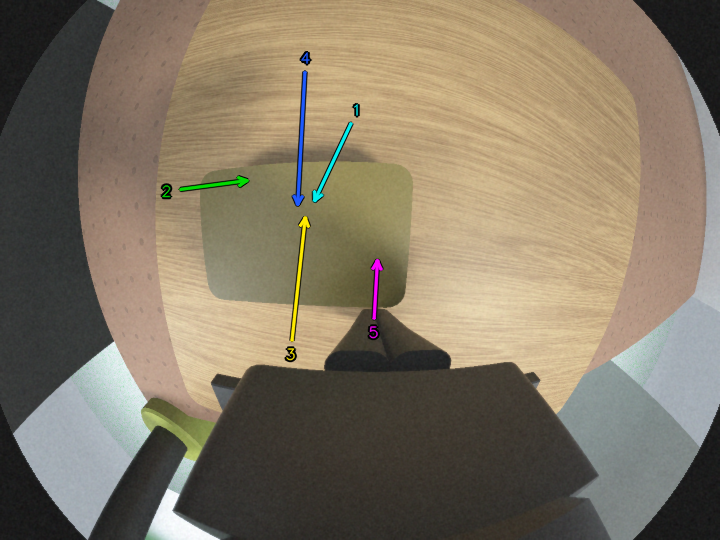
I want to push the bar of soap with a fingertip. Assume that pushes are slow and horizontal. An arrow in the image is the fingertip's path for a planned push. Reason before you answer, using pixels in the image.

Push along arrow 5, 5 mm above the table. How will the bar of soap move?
Center of mass: (302, 232)
Path: (374, 318) to (377, 260)
Looking along the push, its line passes 34 mm right of the center of mass.
Pushing on the right turns it counterclockwise.
Answer: It slides, and turns counterclockwise by about 20° (seen from above).
